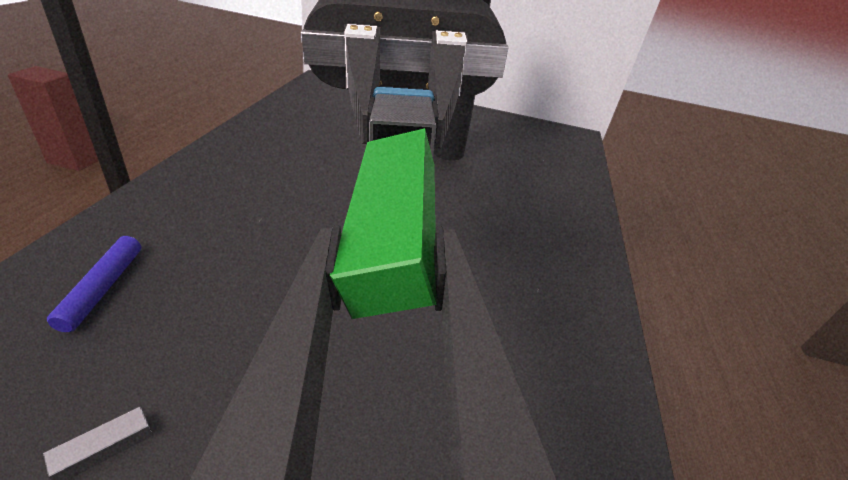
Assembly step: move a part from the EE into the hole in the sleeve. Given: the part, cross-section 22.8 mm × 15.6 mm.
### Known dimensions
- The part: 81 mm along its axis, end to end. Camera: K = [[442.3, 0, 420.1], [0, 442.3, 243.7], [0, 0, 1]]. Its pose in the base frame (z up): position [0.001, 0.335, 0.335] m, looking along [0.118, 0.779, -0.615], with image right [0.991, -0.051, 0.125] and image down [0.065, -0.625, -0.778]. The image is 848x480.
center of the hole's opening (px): (401, 145)
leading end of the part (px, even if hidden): (401, 152)
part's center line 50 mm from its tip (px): (392, 223)
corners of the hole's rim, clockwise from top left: (373, 123), (432, 127), (428, 165), (372, 162)
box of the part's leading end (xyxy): [370, 129, 432, 174]
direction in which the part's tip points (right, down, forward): [0.02, -0.59, 0.81]
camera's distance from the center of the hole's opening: 18.6 cm
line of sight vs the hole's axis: 20 degrees
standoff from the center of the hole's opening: 9 mm
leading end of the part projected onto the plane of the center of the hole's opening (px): (401, 145)
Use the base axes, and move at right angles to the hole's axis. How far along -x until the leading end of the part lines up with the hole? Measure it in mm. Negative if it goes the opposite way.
0
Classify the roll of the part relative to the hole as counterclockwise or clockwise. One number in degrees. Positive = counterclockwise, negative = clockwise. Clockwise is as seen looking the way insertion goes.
18
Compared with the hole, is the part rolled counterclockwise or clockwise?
counterclockwise
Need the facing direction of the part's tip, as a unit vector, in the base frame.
[0.07, 1.00, -0.03]
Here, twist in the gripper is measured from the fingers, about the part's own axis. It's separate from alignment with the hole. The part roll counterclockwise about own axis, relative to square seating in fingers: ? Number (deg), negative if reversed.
16
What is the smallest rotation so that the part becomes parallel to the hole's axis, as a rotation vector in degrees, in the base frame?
[-4, 0, 2]
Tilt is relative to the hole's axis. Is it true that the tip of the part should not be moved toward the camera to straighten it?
Yes
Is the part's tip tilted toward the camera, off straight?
Yes.
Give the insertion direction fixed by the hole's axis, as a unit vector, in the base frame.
[0.04, 0.99, -0.11]
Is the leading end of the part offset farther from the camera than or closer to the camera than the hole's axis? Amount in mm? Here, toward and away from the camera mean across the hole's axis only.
0 mm
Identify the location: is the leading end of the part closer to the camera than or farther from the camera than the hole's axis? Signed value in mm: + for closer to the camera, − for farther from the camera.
0
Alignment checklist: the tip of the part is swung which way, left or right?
right
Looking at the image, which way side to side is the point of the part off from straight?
Right
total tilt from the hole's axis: 5 degrees
